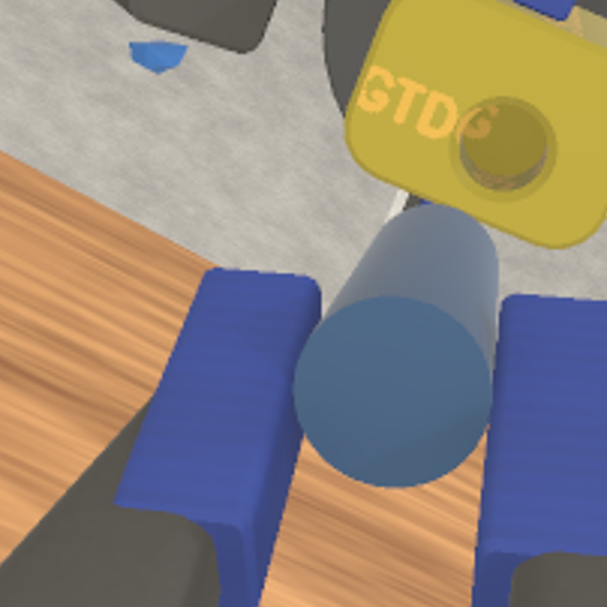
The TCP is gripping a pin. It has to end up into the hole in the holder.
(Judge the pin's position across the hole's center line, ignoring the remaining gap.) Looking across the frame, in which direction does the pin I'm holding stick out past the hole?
To the left.
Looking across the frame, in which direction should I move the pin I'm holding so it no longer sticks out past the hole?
To the right.
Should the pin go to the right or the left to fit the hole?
It should go to the right.
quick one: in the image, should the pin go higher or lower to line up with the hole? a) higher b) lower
b
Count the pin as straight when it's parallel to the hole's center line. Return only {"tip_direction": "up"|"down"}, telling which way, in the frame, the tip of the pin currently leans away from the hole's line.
{"tip_direction": "down"}
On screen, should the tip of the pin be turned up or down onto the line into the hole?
up
